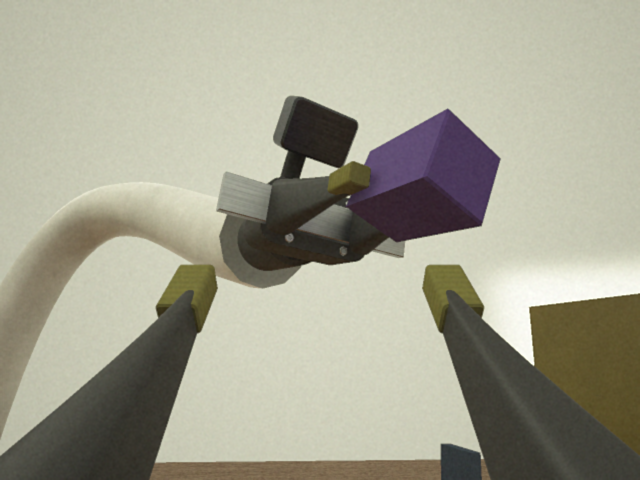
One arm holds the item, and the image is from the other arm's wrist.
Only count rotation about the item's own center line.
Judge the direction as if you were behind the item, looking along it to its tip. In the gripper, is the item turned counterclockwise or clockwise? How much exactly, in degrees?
counterclockwise, 17°

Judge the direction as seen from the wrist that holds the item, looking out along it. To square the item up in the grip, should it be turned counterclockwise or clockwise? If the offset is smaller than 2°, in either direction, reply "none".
clockwise

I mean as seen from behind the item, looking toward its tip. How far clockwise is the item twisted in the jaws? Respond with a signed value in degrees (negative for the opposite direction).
-17

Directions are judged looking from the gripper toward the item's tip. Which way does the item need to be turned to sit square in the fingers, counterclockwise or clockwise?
clockwise
